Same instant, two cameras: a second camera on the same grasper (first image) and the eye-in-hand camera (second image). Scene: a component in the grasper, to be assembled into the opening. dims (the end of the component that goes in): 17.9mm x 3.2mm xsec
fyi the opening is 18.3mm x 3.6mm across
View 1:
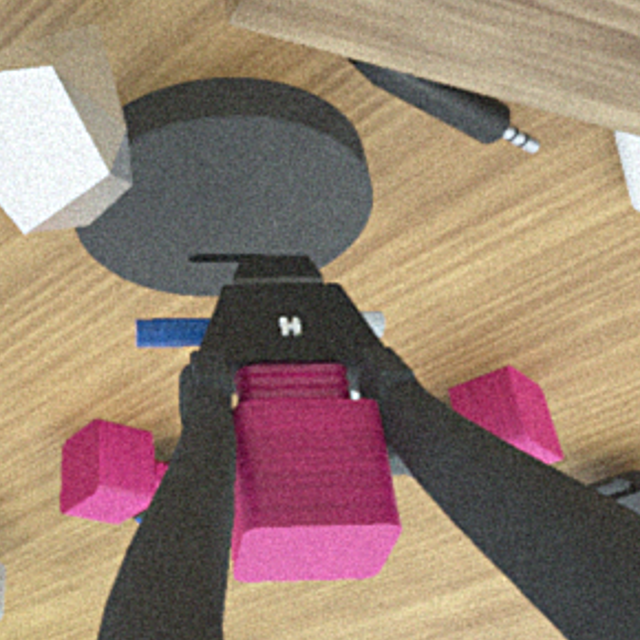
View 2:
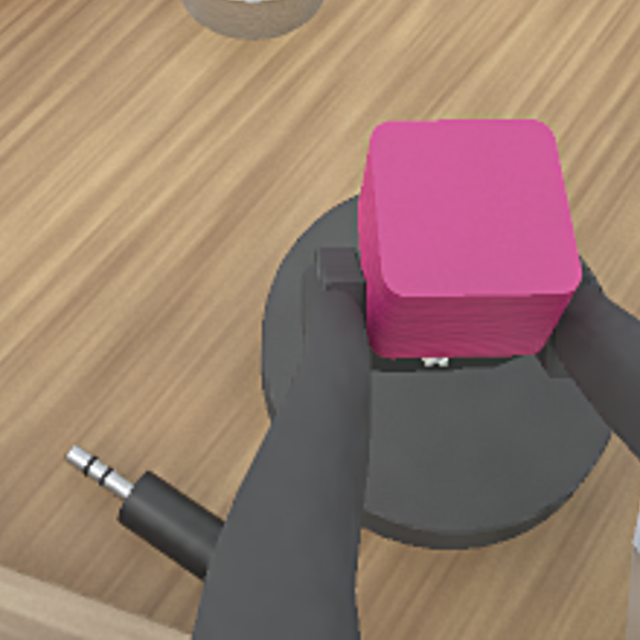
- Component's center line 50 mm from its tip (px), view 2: (463, 230)
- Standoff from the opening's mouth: 19 mm
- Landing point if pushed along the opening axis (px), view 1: (265, 185)
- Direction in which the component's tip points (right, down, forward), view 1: [-0.04, -0.73, 0.68]
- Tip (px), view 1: (275, 258)
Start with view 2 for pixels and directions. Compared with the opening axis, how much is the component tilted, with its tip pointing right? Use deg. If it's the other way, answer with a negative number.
-1
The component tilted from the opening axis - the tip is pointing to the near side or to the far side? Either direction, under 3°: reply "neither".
neither
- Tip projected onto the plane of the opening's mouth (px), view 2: (404, 404)
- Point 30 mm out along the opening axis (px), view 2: (443, 183)
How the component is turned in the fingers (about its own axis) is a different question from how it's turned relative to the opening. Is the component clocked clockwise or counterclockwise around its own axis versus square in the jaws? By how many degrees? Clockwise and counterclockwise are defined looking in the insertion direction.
0°
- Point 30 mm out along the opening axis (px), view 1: (237, 374)
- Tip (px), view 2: (416, 364)
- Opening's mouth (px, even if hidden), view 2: (422, 260)
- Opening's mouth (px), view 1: (227, 258)
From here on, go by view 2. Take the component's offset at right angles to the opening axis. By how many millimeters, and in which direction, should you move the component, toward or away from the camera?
28 mm away from the camera
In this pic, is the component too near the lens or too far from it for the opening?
Too near
